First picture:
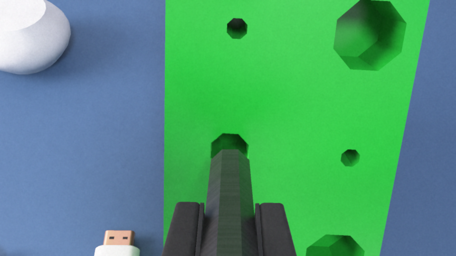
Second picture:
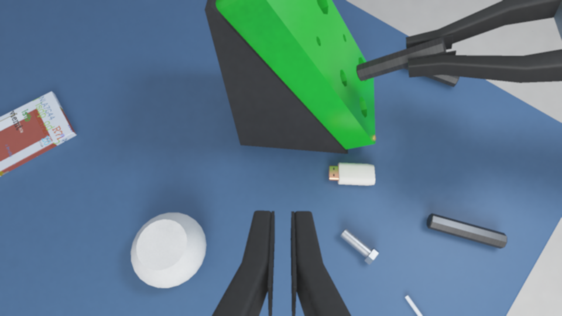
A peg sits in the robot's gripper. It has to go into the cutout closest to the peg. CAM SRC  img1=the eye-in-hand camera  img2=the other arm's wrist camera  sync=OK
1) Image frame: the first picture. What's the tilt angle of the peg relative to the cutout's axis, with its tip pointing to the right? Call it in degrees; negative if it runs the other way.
0
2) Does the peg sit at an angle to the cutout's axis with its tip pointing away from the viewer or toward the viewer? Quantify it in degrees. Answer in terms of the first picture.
away, 1°
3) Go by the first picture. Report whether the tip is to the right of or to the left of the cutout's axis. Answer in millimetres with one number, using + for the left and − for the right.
-0.2
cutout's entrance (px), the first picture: (229, 151)
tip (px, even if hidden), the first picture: (230, 166)
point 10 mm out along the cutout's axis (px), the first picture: (229, 162)
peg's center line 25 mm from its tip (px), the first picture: (229, 199)
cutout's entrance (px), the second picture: (343, 78)
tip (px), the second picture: (358, 73)
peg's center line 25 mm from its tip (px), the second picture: (389, 63)
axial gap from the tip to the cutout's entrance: 13.4 mm
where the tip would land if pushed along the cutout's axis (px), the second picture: (343, 77)
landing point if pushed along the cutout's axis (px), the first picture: (230, 151)
